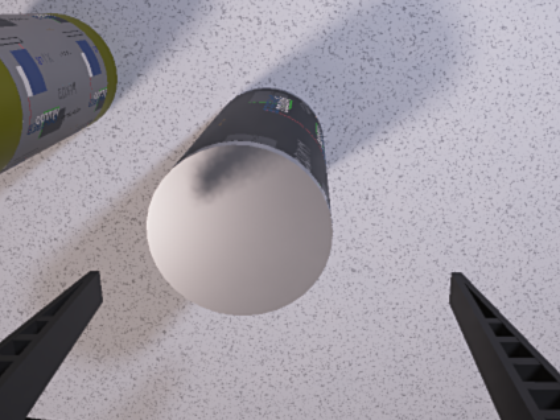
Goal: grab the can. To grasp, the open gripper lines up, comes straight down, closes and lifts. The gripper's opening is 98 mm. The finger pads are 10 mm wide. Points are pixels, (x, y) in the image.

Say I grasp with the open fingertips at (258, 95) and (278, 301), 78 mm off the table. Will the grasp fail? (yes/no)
no
